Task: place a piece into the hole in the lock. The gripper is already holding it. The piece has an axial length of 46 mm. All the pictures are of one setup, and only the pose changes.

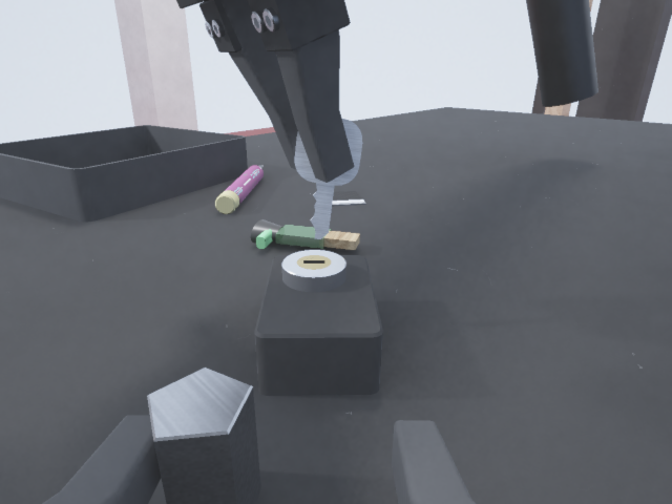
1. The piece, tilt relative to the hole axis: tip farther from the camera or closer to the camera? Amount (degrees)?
closer, 12°

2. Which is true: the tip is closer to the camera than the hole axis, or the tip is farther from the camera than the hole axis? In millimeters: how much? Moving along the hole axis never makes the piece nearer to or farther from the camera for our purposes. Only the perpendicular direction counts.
farther, 2.3 mm

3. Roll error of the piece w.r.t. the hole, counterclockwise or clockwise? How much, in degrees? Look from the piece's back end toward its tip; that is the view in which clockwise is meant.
clockwise, 1°
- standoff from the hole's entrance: 9.1 mm

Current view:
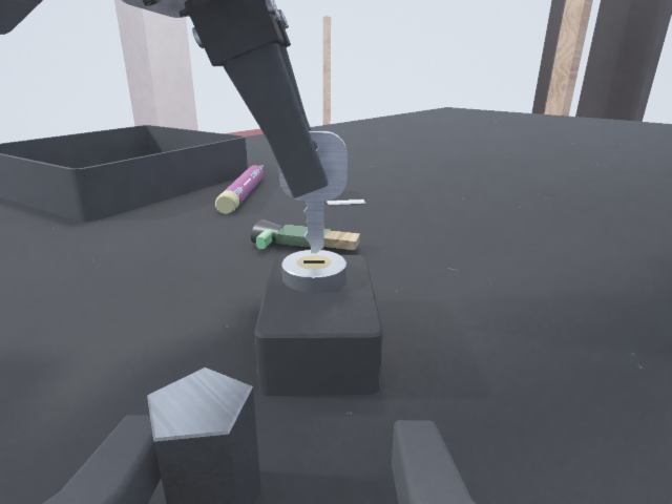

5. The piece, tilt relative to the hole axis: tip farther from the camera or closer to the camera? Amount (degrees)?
0°

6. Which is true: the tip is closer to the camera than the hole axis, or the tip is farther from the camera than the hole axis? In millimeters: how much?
0.0 mm

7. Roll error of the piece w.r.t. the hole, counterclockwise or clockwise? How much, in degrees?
0°
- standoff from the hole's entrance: 4.2 mm

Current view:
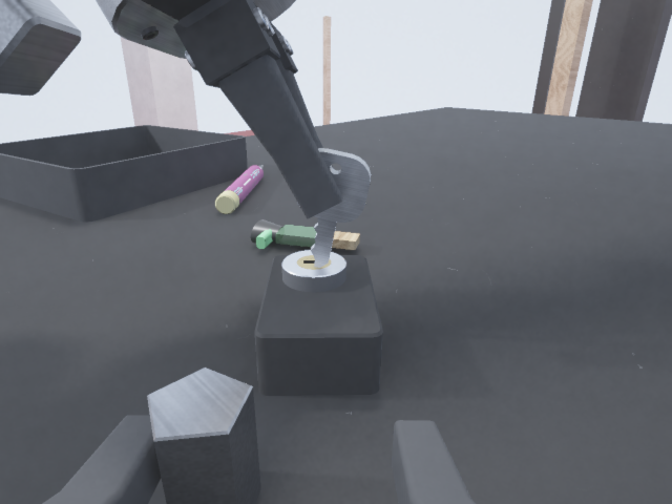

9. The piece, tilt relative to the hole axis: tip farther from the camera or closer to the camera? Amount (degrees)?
farther, 11°

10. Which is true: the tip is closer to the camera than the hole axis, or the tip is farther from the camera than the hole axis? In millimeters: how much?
closer, 4.3 mm

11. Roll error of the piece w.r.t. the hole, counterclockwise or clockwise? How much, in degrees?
clockwise, 9°
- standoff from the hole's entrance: 0.6 mm

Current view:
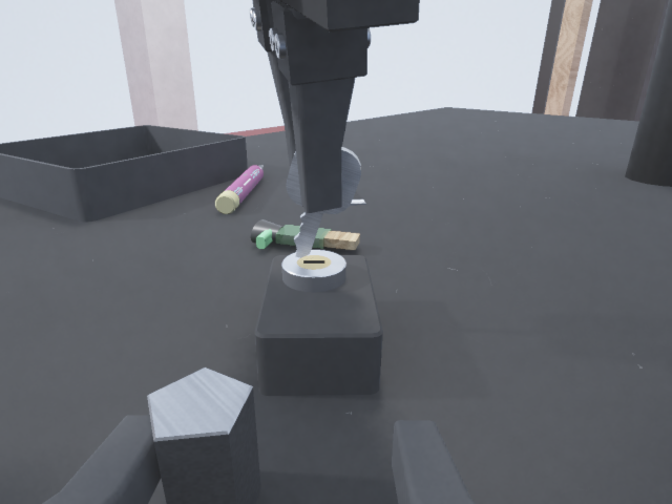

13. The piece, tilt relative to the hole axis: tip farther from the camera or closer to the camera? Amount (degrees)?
farther, 8°

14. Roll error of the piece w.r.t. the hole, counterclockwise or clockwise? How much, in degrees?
clockwise, 3°
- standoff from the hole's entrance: 2.8 mm

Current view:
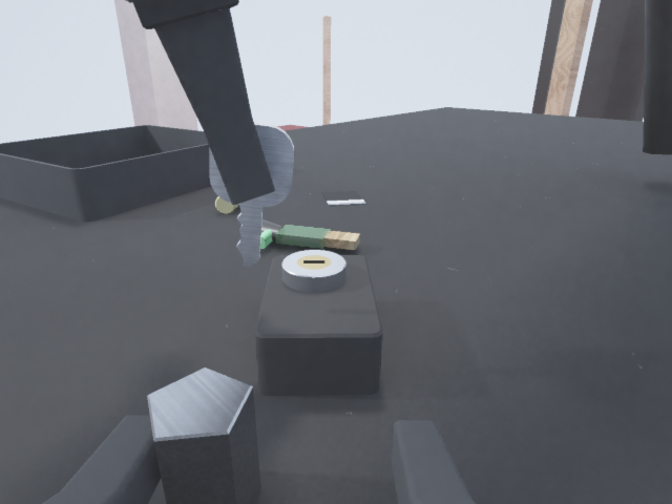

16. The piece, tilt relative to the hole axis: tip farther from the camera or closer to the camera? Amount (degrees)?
farther, 2°

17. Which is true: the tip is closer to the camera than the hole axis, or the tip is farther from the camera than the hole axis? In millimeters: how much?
closer, 23.2 mm

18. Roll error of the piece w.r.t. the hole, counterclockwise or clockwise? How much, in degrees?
counterclockwise, 3°
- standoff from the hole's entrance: 10.6 mm

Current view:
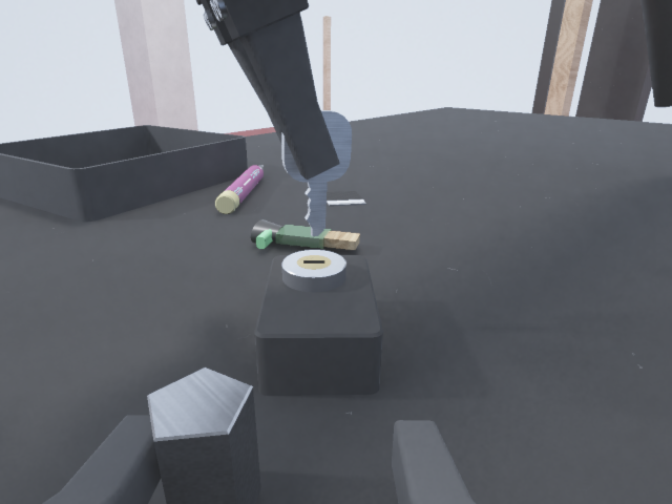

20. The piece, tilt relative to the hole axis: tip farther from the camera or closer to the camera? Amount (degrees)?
farther, 1°

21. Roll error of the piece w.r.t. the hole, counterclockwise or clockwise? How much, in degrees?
counterclockwise, 17°
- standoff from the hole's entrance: 11.5 mm

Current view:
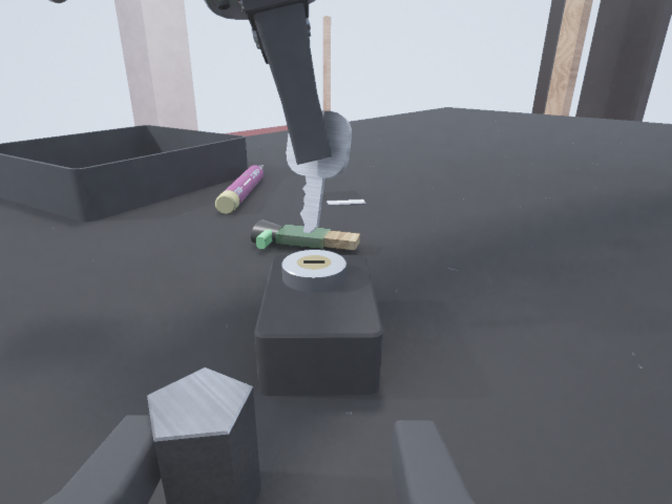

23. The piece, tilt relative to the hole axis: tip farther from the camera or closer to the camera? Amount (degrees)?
closer, 15°

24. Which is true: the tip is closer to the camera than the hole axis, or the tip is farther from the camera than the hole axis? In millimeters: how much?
farther, 2.5 mm

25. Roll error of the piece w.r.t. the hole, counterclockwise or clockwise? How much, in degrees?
clockwise, 23°
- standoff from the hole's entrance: 11.7 mm

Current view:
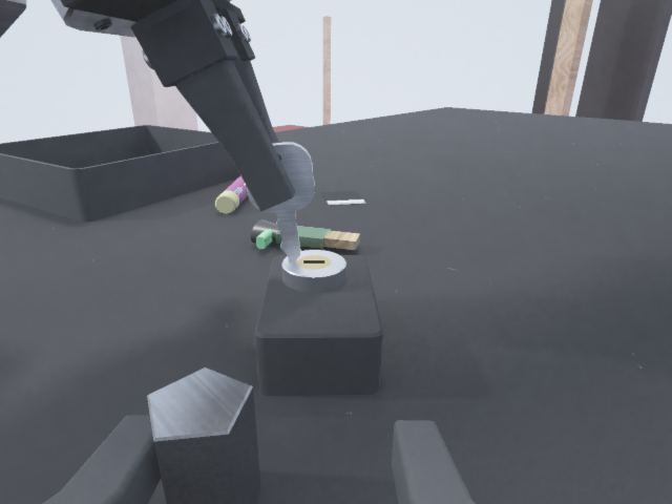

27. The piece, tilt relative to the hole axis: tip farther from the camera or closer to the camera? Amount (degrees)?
farther, 2°

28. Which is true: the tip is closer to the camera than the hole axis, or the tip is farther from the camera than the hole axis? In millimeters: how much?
farther, 0.7 mm

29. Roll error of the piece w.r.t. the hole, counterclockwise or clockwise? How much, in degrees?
clockwise, 1°
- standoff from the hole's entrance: 0.3 mm
